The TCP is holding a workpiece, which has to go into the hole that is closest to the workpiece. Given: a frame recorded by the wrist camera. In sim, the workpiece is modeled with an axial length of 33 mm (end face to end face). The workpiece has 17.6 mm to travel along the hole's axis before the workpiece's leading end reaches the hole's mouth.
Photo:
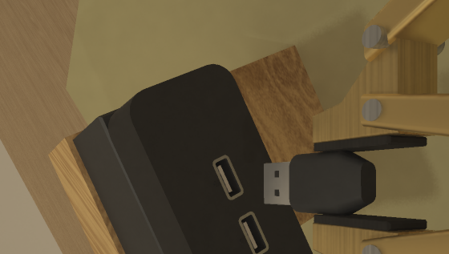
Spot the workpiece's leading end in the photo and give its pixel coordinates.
(269, 183)

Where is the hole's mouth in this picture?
(228, 177)

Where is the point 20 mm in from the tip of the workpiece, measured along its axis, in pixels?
(323, 183)

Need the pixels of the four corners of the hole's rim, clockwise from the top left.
(214, 163), (226, 157), (241, 191), (230, 197)

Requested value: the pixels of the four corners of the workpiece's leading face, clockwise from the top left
(263, 163), (275, 163), (275, 203), (263, 203)

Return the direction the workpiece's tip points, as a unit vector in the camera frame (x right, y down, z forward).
[-0.38, 0.01, 0.92]

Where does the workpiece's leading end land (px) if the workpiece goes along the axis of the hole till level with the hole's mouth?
(234, 190)

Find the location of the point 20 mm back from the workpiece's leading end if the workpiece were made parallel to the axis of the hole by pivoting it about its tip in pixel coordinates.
(321, 173)

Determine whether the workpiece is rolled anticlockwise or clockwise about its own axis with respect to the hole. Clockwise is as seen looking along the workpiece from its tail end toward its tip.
clockwise

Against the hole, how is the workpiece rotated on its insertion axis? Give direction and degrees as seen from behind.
Clockwise 24°

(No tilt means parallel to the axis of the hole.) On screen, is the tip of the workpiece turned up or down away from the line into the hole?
up

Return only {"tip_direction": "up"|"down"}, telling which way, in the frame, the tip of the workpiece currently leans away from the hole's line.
{"tip_direction": "up"}

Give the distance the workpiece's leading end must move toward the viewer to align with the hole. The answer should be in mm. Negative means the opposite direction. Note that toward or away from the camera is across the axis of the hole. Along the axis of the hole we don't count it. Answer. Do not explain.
1.2

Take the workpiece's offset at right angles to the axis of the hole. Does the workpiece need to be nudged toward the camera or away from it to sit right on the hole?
Toward it

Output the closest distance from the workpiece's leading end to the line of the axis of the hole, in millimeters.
4.8
